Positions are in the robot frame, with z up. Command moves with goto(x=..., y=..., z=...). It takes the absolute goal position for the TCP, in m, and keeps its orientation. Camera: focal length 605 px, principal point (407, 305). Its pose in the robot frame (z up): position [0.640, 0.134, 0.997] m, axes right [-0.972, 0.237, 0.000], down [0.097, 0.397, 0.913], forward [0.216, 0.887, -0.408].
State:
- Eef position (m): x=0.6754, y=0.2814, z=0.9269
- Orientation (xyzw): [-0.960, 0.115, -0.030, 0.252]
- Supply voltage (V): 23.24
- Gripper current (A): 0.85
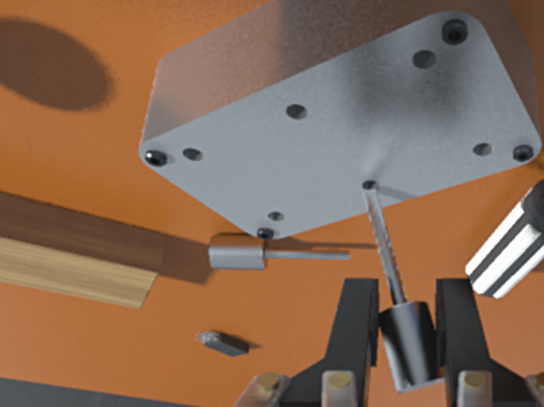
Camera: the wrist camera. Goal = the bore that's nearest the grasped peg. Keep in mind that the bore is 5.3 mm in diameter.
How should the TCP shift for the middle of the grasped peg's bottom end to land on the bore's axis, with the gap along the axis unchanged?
goto(x=0.6750, y=0.2814, z=0.9269)
